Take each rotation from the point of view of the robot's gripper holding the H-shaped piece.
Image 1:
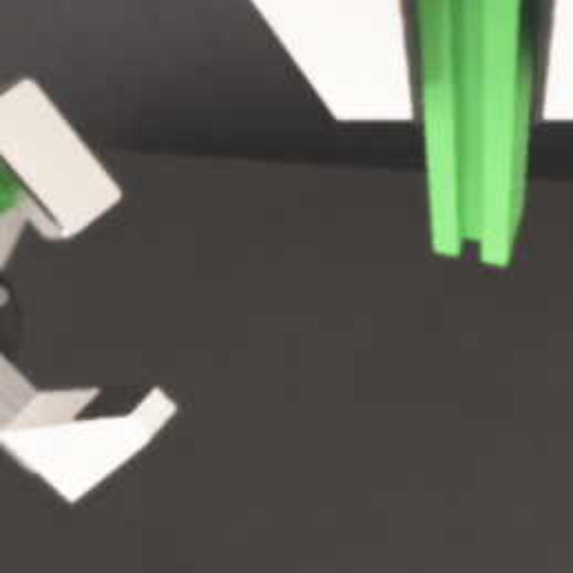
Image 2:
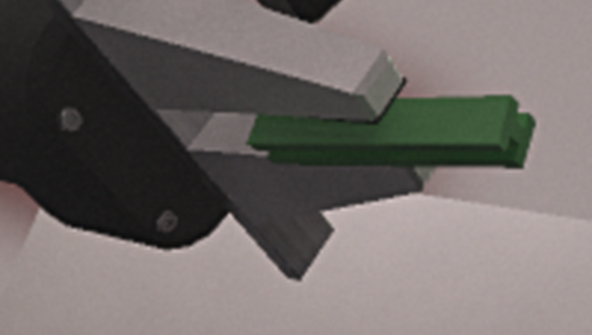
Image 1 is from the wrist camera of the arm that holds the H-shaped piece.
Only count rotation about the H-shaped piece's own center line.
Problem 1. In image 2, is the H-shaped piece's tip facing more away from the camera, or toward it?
toward
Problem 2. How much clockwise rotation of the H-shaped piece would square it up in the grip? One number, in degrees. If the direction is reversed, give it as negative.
-14
